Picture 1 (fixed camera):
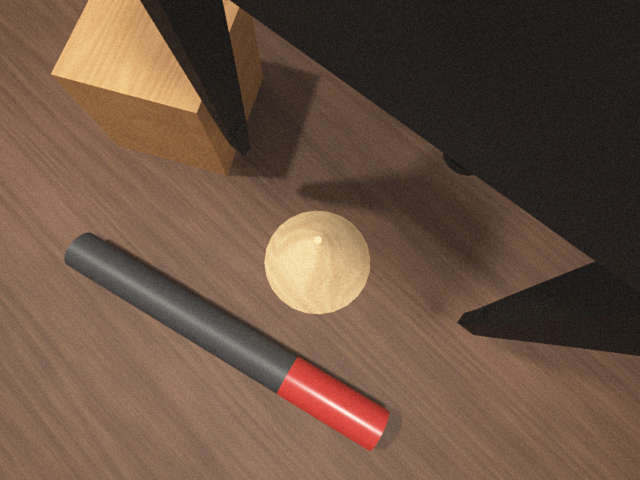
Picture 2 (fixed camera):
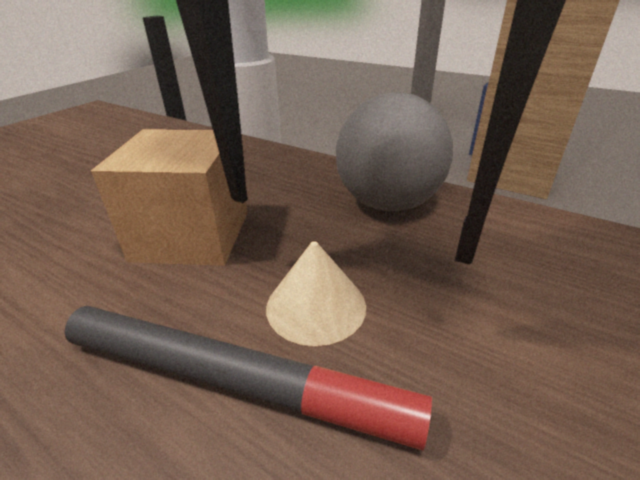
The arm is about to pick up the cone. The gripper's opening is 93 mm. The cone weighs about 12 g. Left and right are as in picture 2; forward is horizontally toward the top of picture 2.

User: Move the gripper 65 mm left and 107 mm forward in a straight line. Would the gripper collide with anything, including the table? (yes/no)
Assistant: yes
